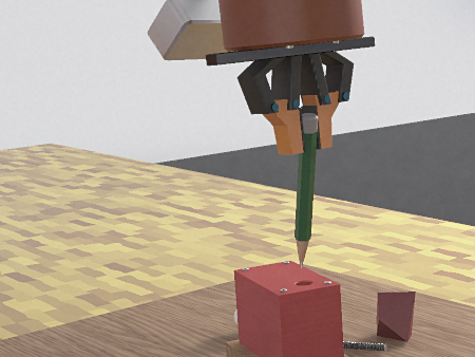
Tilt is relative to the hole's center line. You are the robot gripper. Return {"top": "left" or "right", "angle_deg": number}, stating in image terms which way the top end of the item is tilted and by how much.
{"top": "right", "angle_deg": 5.9}
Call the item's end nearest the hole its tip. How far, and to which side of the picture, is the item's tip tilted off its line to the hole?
5.9° to the left
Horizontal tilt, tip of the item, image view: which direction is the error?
Left
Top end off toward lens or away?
toward
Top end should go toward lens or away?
away
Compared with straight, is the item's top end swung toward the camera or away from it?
The top end is swung toward the camera.
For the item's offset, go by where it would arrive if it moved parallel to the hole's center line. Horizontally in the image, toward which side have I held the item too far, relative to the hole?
The left.
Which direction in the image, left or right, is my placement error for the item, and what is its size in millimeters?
Left, 1.2 mm
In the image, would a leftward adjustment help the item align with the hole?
No
